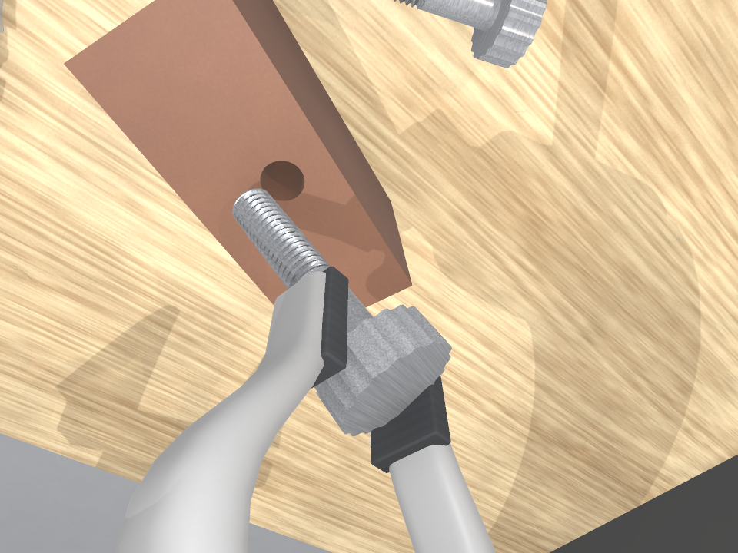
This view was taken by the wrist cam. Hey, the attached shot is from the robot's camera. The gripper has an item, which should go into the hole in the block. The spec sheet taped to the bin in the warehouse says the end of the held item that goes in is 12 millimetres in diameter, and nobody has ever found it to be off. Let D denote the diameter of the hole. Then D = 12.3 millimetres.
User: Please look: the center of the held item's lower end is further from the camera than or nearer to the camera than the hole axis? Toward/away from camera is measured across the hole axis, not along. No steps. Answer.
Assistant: Further
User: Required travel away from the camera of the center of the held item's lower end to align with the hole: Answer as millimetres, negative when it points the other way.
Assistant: -6.9
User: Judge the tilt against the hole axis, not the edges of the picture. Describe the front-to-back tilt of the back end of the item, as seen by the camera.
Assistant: Leaning away from the camera
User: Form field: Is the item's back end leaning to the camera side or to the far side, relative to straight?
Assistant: The back end leans 6° to the far side.
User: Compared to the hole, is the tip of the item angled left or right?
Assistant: Left.
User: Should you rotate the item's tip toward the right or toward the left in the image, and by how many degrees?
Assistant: Toward the right, 33°
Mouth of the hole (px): (282, 181)
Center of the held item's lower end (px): (251, 205)
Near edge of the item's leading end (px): (254, 187)
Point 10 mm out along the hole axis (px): (280, 197)
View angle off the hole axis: 26 deg
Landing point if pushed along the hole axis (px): (252, 198)
